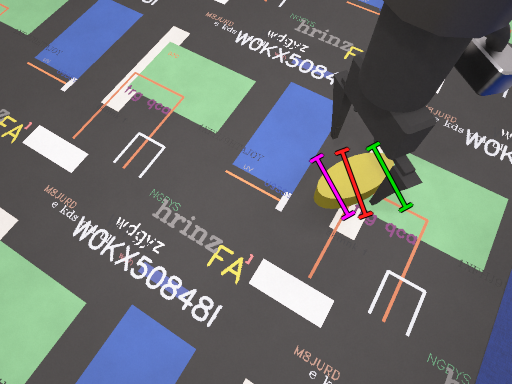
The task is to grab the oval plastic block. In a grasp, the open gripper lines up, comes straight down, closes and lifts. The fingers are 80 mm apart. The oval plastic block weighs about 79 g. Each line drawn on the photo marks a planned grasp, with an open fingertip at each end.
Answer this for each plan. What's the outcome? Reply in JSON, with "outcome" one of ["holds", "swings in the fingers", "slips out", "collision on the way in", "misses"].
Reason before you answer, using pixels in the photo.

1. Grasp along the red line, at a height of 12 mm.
Open fingertips: [342, 151] and [365, 215]
Way in: clear.
The fingers overlap it by 17 mm from their tips.
Width at the pads: 44 mm
Once gripped, the pads press on it about 10° from head-on.
Weight: about 79 g
Center of mass: [352, 180], 1 mm horizontally from the middle of where it's gripped
The pads can hold that.
Answer: {"outcome": "holds"}
